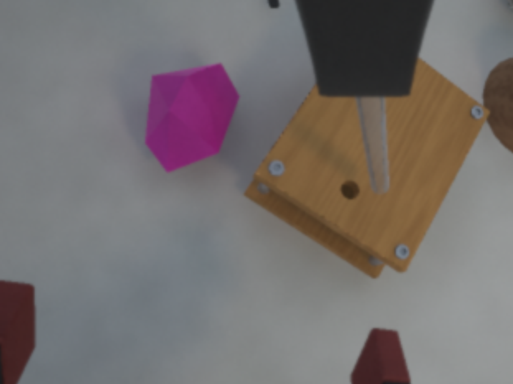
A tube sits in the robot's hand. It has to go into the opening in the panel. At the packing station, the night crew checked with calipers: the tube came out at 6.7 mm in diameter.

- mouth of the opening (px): (350,189)
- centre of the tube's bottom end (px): (380,185)
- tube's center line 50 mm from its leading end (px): (374,132)
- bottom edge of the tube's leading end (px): (380,194)
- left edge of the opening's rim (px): (340,188)
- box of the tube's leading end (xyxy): [371, 176, 389, 194]
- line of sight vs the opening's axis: 23°
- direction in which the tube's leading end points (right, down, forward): [0.06, 0.20, 0.98]
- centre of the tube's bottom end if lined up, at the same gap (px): (360,182)
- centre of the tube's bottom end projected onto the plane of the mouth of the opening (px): (369,192)
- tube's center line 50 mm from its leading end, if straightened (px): (445,141)
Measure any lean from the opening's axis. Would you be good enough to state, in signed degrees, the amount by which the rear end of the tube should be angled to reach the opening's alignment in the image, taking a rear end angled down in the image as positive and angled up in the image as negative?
+2°
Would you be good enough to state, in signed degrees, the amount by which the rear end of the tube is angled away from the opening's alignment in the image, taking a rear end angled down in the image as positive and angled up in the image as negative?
-2°
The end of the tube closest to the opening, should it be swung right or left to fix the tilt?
It should be swung left.
